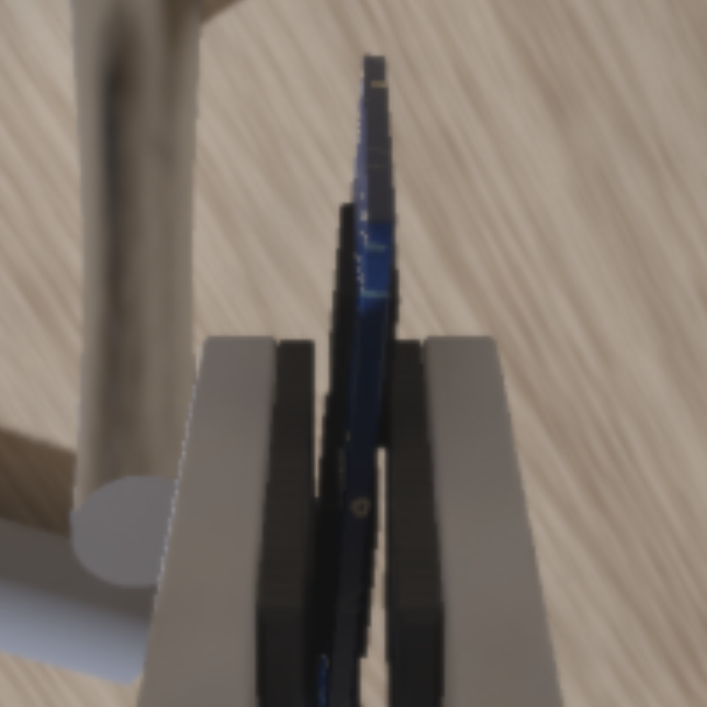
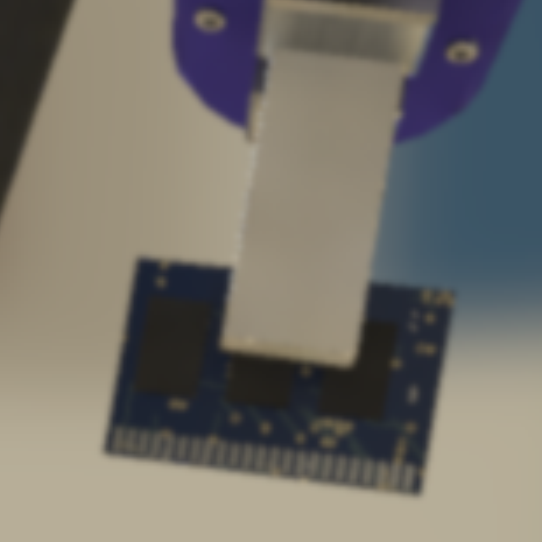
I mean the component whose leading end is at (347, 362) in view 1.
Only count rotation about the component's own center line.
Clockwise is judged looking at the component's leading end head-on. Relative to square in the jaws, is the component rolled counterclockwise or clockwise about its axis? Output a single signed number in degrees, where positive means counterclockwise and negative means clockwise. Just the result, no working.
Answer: +5

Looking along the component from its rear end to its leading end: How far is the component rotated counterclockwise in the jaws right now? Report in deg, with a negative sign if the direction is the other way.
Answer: -5

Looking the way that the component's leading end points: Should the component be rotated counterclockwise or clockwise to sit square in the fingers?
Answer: counterclockwise
